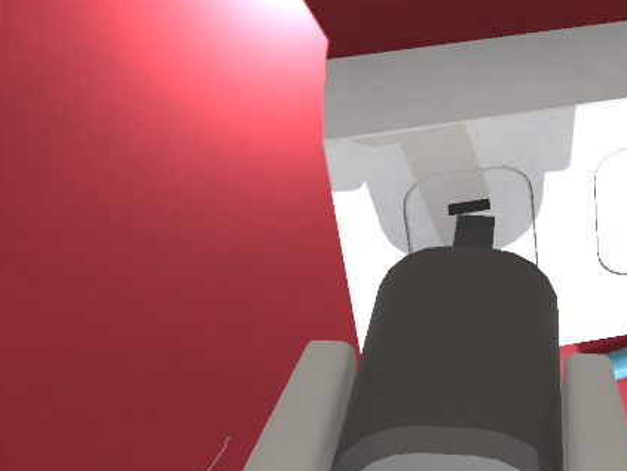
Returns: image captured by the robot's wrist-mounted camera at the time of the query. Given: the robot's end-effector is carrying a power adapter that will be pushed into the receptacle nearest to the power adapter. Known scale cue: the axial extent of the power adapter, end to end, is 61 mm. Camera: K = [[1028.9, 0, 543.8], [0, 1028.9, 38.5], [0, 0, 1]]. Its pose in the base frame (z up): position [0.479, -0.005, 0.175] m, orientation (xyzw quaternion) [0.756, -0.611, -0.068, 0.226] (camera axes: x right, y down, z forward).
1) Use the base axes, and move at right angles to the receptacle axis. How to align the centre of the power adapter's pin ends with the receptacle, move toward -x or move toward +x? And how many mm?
+x, 1.0 mm
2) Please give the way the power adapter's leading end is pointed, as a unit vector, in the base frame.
[-0.06, -0.19, -0.98]
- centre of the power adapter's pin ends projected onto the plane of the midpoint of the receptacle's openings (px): (473, 242)
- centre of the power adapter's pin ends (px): (474, 250)
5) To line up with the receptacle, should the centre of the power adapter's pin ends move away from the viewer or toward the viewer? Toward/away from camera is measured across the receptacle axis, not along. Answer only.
toward
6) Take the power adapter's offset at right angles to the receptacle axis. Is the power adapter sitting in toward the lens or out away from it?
out
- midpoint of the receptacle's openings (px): (472, 237)
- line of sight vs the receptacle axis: 37°
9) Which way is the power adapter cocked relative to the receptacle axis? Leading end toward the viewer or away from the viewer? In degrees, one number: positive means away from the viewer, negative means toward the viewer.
7
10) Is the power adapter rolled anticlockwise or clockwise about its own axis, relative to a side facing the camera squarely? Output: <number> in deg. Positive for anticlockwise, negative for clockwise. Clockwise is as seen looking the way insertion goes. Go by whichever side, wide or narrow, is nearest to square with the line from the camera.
3
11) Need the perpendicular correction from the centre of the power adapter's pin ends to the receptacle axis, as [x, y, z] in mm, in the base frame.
[1.0, 0.3, 0.0]
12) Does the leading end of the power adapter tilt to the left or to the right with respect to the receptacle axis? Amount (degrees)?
right, 9°
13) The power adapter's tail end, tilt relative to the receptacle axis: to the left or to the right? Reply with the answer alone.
left
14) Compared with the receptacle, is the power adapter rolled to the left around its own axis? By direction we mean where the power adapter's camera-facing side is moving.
no
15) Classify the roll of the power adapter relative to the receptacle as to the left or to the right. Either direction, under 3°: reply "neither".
right
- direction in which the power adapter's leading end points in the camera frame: [0.00, -0.34, 0.94]
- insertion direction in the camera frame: [-0.17, -0.43, 0.89]
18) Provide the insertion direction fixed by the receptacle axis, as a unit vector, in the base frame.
[0.00, 0.00, -1.00]
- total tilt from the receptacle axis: 11°
